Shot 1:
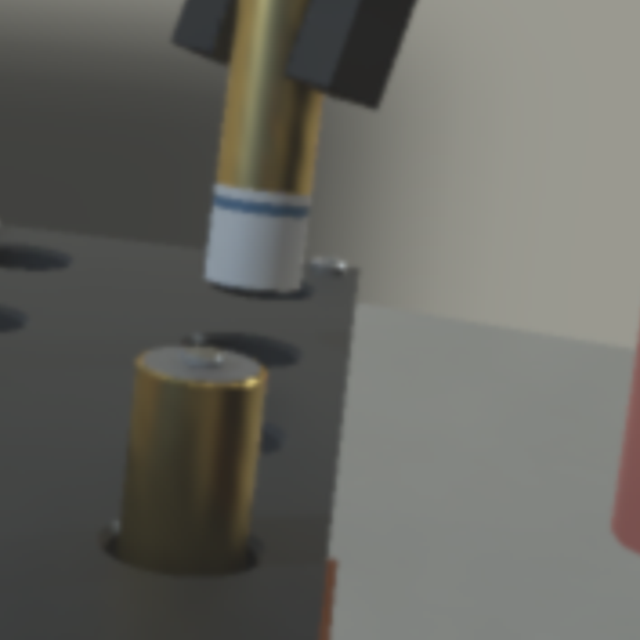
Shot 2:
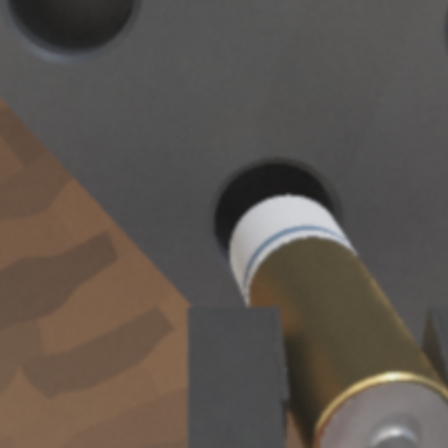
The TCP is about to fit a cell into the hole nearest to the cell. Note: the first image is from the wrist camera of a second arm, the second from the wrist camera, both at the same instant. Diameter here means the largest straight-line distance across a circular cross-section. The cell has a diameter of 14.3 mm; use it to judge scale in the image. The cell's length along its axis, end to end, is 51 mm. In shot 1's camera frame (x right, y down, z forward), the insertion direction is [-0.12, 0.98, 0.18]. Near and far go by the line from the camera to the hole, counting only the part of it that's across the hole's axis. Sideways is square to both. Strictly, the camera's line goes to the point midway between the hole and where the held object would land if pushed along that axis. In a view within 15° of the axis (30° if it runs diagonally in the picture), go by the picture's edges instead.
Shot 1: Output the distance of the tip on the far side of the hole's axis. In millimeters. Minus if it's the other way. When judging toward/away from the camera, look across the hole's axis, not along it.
0.5

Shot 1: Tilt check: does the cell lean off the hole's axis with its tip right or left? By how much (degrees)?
0°

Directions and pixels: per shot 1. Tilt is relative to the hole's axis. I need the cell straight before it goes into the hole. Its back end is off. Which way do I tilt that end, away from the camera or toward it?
Toward the camera.

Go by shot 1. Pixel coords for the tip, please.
(252, 284)

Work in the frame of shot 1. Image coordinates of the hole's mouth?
(242, 349)

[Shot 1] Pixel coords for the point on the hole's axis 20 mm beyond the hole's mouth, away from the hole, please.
(257, 220)

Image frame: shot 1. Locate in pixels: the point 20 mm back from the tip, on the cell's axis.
(268, 152)

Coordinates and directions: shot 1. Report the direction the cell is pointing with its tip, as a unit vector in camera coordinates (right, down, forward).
[-0.12, 0.99, 0.07]

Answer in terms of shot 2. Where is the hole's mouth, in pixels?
(275, 225)

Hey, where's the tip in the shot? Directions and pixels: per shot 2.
(285, 248)

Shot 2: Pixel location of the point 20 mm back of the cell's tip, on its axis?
(318, 311)

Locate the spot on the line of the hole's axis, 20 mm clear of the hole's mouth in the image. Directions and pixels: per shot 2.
(294, 266)

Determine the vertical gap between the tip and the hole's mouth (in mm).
10.0

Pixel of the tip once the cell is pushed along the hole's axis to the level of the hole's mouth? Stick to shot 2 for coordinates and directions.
(276, 229)

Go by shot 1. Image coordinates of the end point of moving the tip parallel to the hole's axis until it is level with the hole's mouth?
(244, 348)

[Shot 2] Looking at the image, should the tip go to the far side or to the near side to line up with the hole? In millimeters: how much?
0.6 mm to the near side
